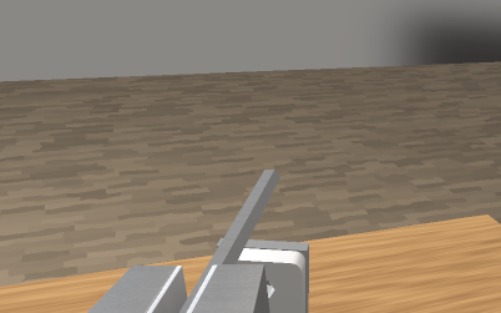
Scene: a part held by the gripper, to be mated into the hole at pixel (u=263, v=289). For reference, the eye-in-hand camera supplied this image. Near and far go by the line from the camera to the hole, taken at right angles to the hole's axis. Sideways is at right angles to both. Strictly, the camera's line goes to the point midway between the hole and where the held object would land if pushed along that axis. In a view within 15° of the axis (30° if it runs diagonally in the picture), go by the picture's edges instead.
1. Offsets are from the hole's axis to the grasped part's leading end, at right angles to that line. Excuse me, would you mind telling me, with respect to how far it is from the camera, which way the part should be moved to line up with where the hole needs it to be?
Farther from the camera
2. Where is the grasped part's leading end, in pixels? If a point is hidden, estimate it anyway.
(270, 177)
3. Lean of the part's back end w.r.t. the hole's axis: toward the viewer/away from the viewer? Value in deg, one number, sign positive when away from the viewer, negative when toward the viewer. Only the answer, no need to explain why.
-1
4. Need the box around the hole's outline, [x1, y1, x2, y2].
[254, 281, 272, 296]
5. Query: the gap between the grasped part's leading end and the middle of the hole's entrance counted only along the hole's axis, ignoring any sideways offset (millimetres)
7.2 mm
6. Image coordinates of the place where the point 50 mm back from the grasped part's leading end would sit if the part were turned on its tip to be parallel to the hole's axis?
(232, 249)
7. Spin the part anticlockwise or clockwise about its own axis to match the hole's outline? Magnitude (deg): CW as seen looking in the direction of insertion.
clockwise, 5°
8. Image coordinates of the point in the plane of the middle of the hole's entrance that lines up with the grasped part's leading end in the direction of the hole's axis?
(274, 169)
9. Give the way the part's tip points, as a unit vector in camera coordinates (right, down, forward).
[0.02, -0.35, 0.94]
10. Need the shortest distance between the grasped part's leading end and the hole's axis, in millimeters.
46.7 mm
